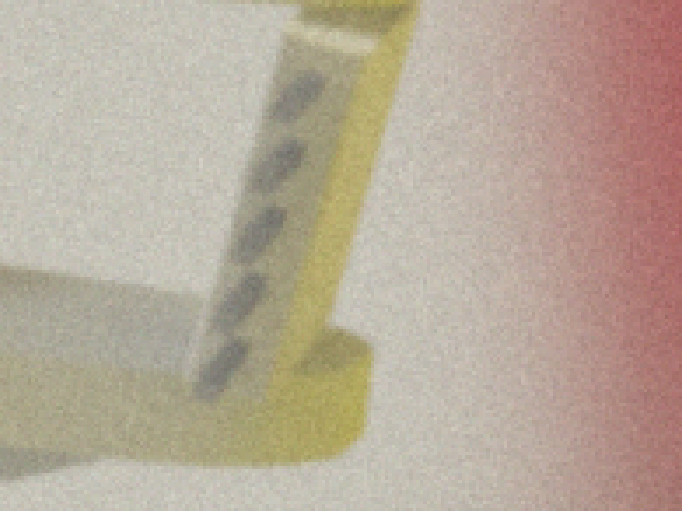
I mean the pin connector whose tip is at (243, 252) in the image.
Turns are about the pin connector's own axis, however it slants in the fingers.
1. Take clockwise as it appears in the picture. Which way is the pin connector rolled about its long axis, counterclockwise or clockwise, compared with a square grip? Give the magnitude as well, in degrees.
10 degrees clockwise
